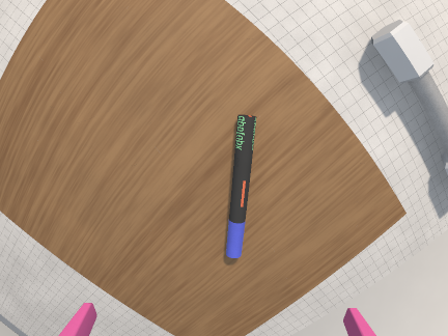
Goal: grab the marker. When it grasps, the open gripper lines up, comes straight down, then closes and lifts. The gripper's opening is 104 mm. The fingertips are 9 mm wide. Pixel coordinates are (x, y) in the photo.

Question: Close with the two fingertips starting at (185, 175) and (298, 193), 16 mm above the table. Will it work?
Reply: No.
